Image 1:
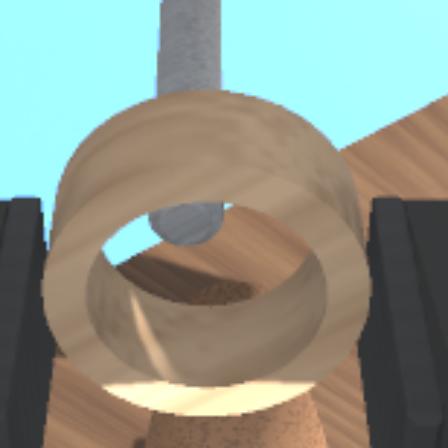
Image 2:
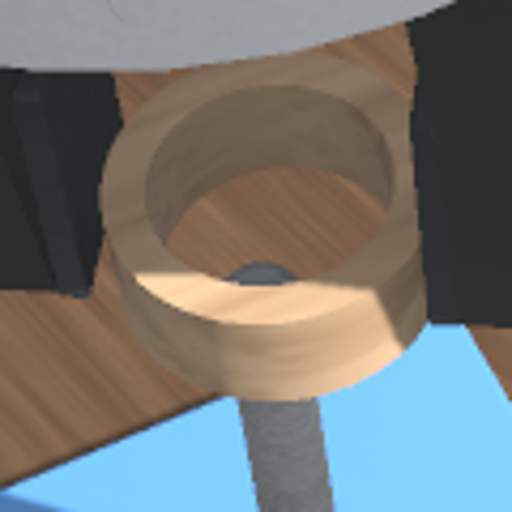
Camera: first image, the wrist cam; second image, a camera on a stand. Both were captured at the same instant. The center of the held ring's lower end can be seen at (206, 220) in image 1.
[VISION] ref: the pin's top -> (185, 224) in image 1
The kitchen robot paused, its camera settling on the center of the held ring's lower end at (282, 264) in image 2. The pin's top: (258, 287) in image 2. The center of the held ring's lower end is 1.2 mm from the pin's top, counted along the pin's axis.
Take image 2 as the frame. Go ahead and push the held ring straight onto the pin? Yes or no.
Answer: Yes. It's lined up and straight, so push it straight on.
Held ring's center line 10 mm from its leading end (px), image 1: (206, 299)
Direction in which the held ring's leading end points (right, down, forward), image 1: [0.00, -0.66, 0.75]
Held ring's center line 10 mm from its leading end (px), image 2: (269, 184)
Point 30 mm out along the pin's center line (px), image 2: (214, 32)
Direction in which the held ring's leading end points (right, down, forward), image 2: [0.10, 0.64, 0.76]
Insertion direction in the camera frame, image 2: [0.10, 0.64, 0.76]
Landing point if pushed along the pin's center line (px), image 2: (284, 274)
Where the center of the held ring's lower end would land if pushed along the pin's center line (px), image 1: (206, 211)
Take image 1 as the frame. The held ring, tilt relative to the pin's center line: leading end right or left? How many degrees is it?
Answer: 0°
